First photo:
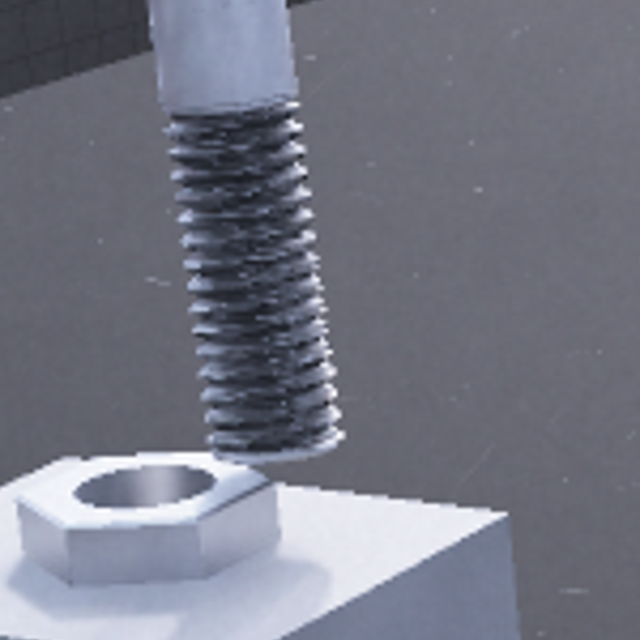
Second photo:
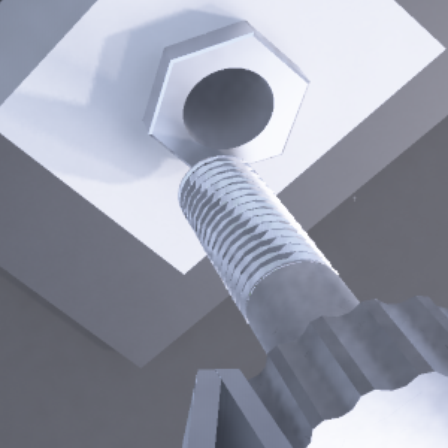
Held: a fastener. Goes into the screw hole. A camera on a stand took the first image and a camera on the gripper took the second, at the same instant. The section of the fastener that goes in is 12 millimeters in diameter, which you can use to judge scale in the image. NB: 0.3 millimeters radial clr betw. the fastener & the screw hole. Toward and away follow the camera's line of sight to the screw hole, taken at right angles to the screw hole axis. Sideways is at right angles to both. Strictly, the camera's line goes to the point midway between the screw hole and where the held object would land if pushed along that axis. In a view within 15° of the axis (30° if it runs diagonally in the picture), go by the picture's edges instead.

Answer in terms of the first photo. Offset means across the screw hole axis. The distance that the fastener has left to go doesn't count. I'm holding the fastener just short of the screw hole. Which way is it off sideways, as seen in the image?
Right.
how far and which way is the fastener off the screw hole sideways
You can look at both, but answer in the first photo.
12 mm right
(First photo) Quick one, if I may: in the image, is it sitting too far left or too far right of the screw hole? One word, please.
right
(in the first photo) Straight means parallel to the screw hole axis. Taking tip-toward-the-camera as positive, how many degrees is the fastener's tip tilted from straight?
5 degrees
